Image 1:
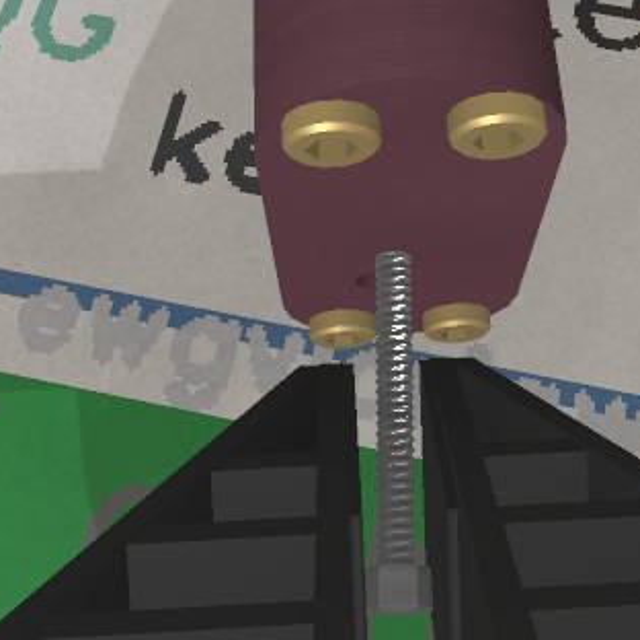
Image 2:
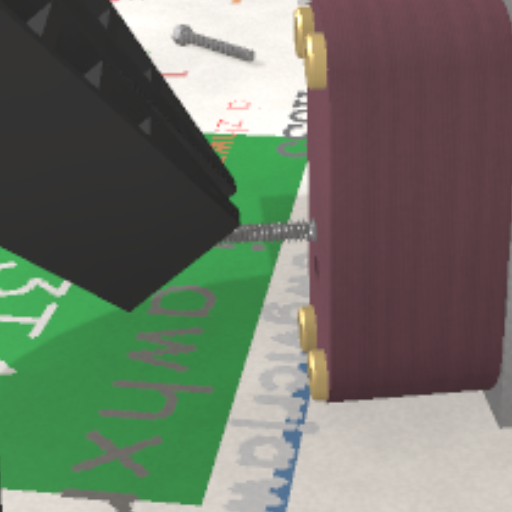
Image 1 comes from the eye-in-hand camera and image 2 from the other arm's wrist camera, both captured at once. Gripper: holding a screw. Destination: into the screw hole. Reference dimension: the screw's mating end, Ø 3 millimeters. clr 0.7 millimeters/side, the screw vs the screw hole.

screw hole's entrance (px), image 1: [381, 280]
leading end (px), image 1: [393, 255]
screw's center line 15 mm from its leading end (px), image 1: [395, 449]
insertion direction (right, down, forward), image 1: [-0.05, -0.86, 0.51]
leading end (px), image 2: [315, 230]
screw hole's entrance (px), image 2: [317, 272]
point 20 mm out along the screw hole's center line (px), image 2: [158, 283]
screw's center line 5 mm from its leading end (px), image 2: [275, 232]
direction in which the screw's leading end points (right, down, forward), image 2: [1.00, -0.04, 0.06]
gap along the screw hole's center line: 0.2 mm
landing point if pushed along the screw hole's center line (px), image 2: [317, 230]
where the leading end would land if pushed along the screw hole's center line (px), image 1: [393, 253]

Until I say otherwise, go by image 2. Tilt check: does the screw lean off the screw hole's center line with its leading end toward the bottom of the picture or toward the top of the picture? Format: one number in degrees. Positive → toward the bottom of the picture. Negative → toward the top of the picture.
1

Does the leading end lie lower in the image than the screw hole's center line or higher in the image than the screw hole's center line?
higher

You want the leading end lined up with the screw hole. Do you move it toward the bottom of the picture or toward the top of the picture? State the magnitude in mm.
down, 5.3 mm

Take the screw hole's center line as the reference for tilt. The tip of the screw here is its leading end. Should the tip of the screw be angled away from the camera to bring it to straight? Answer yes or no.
yes

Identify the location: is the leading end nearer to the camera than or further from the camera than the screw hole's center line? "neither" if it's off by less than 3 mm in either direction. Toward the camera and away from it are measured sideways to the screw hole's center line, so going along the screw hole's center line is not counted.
nearer
